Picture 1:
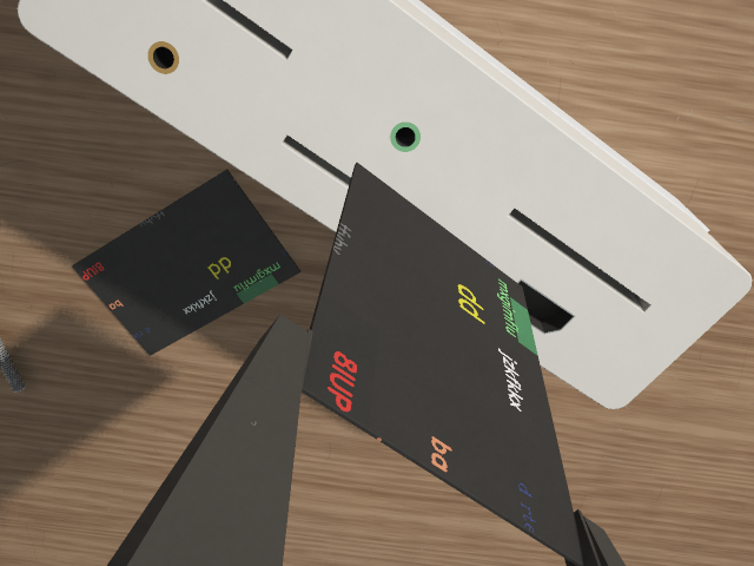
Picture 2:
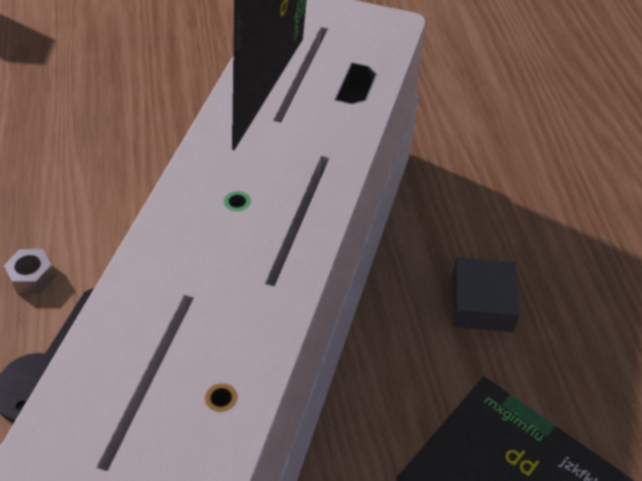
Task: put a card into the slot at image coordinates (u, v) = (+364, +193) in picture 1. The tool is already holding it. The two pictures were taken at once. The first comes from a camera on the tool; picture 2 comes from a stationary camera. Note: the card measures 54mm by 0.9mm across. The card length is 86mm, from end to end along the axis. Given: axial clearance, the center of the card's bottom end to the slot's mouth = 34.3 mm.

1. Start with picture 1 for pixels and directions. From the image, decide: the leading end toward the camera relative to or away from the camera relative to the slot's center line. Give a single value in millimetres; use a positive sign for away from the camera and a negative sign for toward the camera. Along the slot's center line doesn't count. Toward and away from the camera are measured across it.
-3.0
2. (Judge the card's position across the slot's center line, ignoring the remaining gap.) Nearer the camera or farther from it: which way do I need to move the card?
Farther from it.
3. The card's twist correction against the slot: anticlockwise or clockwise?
The twist correction is anticlockwise.
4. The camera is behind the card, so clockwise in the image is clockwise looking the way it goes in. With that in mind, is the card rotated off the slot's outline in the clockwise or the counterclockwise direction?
It's rotated off in the clockwise direction.
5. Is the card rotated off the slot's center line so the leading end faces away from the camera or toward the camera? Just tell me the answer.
Toward
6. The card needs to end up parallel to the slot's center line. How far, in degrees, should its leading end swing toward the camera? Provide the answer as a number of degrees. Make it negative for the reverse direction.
-3
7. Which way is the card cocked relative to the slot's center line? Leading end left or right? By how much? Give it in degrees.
Right, 2°
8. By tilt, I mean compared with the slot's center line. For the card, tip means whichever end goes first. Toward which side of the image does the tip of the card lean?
Right
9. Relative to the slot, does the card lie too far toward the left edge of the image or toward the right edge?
It lies too far toward the right edge.
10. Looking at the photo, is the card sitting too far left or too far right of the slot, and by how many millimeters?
Too far right, 21.1 mm
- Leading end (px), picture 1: (441, 227)
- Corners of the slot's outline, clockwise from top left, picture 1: (287, 135), (442, 240), (436, 247), (281, 143)
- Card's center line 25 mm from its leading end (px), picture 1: (443, 276)
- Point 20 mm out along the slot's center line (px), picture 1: (360, 217)
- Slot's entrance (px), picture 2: (299, 216)
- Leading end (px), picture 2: (269, 91)
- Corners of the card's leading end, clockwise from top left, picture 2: (298, 41), (301, 42), (236, 148), (233, 147)
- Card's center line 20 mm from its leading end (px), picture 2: (272, 37)
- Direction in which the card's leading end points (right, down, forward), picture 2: [-0.09, 0.62, 0.78]
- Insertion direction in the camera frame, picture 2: [-0.03, 0.64, 0.77]
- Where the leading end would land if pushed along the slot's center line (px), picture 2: (271, 172)
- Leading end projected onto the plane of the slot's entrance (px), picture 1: (435, 184)
